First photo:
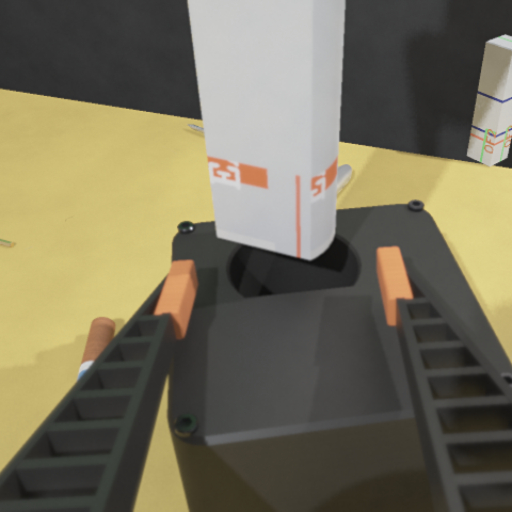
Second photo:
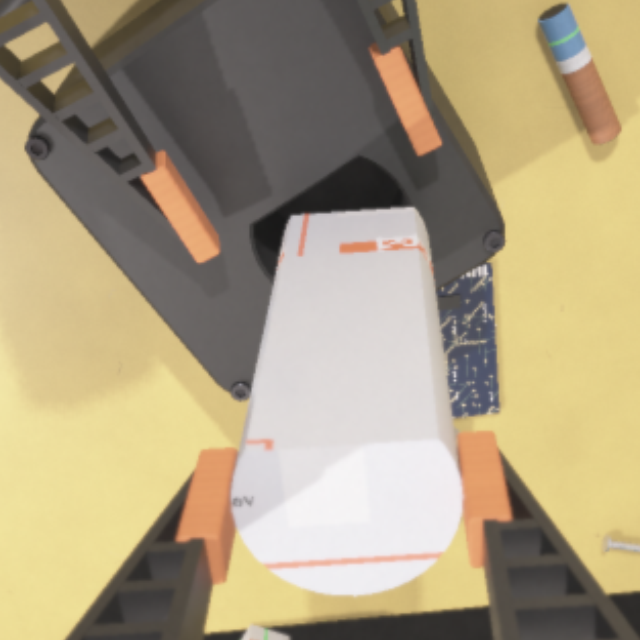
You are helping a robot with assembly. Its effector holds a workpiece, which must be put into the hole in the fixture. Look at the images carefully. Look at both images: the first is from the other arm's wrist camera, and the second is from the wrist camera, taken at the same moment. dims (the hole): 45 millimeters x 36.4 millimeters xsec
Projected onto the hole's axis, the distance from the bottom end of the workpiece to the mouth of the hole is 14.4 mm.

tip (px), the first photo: [276, 227]
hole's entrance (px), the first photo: [293, 263]
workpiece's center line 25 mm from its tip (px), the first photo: [273, 165]
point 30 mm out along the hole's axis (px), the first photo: [291, 190]
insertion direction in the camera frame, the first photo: [0.00, 0.78, 0.62]
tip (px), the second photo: [356, 252]
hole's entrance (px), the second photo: [333, 233]
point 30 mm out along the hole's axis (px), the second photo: [335, 279]
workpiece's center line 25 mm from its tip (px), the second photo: [355, 286]
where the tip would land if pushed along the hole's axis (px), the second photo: [354, 231]
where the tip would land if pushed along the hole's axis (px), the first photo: [277, 260]
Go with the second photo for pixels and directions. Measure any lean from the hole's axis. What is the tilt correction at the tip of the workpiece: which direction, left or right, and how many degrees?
Left, 2.3°
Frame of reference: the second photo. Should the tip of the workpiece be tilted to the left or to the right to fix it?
The tip should be tilted to the left.
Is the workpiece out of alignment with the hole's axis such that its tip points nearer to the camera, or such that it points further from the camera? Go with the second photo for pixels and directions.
further
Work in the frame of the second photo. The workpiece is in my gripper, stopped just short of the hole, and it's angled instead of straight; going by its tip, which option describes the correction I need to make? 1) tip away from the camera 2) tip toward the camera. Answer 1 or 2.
2
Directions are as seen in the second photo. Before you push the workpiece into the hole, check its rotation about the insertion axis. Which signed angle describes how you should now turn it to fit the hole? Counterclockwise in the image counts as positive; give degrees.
+28.3°
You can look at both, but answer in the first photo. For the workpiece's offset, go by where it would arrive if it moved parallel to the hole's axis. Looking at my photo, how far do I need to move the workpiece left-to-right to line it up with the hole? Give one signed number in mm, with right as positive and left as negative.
+5.6 mm
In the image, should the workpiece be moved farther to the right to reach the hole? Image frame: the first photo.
Yes
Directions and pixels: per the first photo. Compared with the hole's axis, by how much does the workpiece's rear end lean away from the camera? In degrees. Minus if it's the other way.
-4.5
